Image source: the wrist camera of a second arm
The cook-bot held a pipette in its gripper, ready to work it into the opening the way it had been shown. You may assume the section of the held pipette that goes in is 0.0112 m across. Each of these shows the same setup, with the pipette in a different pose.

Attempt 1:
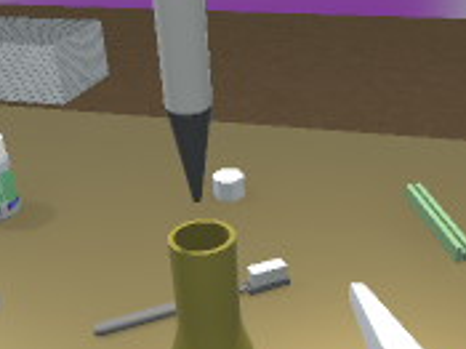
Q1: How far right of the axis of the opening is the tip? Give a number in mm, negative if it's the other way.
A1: -0.3
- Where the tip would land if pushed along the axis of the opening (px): (200, 235)

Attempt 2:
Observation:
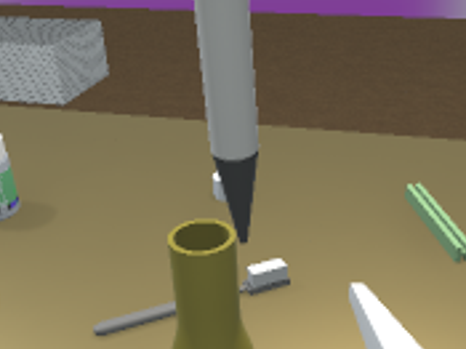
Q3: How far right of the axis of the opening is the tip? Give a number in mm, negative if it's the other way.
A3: 11.0
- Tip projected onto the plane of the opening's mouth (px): (243, 250)
